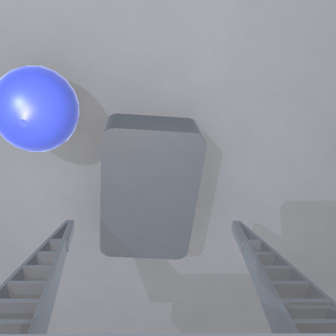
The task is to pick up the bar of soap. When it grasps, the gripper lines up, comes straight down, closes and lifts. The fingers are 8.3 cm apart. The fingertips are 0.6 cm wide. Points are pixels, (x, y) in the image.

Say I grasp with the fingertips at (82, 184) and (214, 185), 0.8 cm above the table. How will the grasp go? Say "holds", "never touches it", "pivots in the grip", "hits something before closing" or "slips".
holds
